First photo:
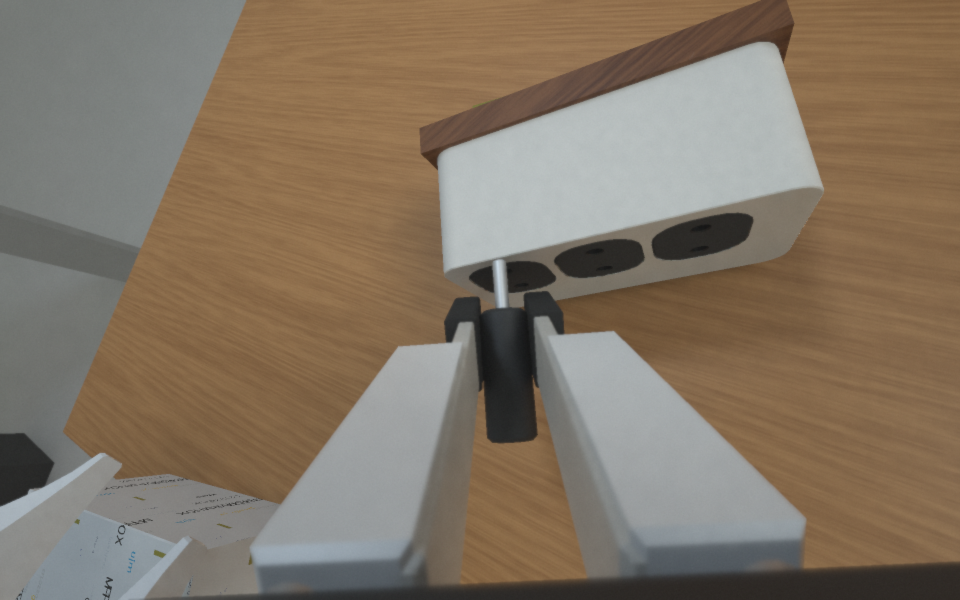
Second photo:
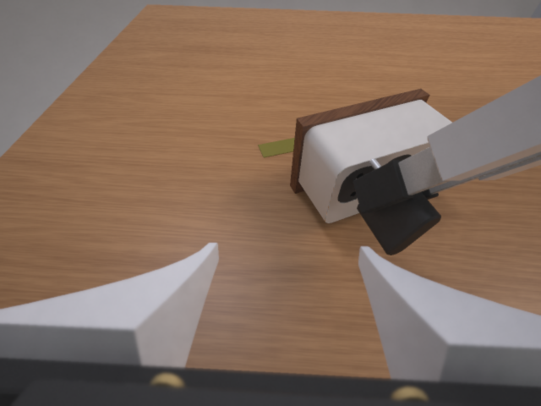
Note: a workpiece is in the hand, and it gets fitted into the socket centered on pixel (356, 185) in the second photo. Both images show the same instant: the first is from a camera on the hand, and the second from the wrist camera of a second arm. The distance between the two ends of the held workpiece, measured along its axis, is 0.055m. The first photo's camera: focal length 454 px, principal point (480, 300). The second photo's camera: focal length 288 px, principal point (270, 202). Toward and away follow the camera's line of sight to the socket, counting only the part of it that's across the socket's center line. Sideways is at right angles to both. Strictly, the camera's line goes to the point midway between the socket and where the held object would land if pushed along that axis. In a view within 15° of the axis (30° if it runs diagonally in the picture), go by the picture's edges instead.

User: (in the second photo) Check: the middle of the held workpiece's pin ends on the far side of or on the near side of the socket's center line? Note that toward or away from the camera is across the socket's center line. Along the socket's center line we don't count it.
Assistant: Near side

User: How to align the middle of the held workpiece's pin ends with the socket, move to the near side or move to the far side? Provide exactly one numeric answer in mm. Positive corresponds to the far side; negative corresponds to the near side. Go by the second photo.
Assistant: 11.9

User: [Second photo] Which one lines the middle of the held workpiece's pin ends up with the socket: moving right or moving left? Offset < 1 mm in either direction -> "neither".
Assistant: Left

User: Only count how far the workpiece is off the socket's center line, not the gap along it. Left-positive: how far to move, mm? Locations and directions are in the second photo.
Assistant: 10.0 mm

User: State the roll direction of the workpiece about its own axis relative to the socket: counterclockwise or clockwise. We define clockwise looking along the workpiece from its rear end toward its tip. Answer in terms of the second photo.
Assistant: Clockwise

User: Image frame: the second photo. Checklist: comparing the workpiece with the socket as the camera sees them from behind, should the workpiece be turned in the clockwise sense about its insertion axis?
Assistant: No

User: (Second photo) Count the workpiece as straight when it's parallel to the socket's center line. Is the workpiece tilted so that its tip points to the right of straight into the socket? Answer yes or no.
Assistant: yes

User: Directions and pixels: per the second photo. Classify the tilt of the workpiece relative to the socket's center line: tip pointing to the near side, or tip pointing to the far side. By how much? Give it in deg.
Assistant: Near side, 1.3 degrees
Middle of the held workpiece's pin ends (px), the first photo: (499, 269)
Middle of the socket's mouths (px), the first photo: (513, 279)
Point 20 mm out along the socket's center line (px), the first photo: (519, 331)
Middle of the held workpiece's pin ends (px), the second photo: (363, 170)
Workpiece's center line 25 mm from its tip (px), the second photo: (384, 198)
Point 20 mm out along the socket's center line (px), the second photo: (373, 205)
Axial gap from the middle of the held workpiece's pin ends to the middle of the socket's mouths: 0.9 mm
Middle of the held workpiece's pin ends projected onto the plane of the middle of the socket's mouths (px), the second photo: (362, 169)
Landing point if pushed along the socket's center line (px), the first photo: (499, 266)
